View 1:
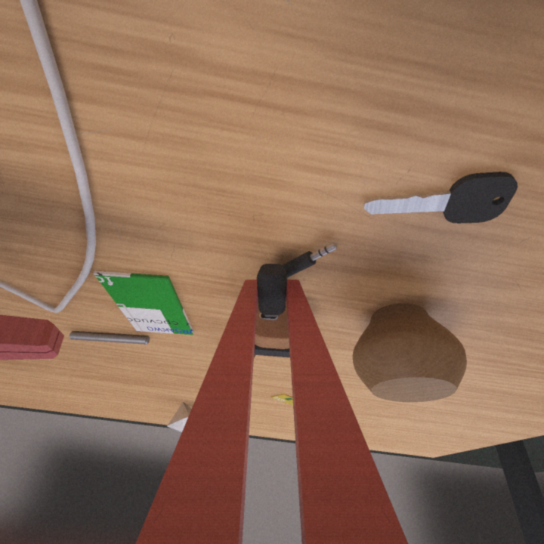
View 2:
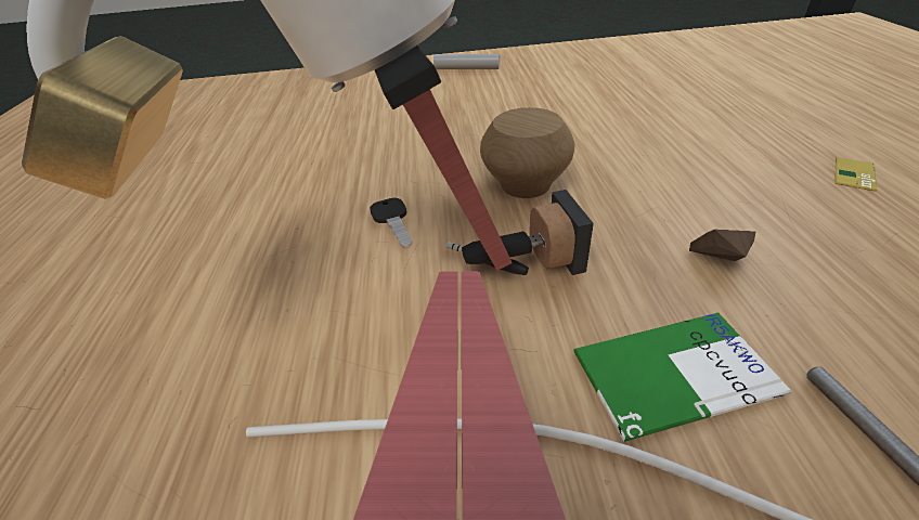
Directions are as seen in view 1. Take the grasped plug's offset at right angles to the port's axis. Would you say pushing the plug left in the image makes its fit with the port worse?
No

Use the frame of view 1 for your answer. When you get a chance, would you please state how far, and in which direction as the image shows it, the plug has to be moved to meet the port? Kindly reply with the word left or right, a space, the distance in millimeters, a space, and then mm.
left 1.8 mm

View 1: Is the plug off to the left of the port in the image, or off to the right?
It's off to the right.
